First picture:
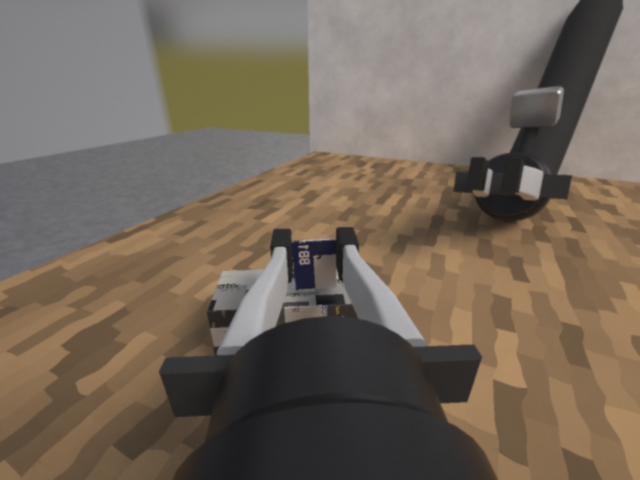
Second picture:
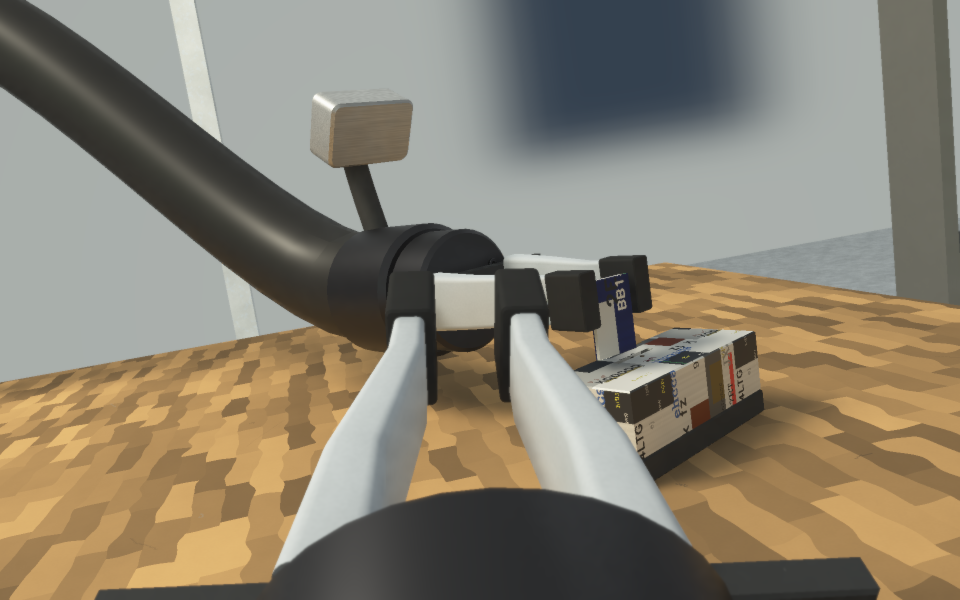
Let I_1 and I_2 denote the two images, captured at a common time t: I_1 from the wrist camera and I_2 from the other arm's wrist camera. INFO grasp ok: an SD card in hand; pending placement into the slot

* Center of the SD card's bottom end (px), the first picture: (316,287)
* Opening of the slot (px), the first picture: (297,293)
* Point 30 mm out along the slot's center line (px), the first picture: (295,249)
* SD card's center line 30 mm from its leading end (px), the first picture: (313,243)
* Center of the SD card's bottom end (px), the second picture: (616,354)
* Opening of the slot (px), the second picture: (633,355)
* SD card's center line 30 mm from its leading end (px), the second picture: (608,282)
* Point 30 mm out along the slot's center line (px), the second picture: (625,286)
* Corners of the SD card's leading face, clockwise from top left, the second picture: (596,360), (632,347), (636,348), (600,360)
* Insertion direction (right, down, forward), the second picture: [0.15, 0.98, 0.15]
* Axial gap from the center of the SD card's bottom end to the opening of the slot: 4 mm
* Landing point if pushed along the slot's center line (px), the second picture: (618,362)
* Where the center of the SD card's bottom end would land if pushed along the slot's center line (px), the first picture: (316,292)
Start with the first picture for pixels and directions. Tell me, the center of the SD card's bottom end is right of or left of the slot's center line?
Right
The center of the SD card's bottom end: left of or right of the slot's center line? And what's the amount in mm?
Right, 11 mm
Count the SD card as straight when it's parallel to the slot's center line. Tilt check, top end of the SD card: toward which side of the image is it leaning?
Left
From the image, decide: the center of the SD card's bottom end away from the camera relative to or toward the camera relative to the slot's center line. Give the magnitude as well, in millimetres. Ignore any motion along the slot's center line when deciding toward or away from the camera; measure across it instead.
0 mm
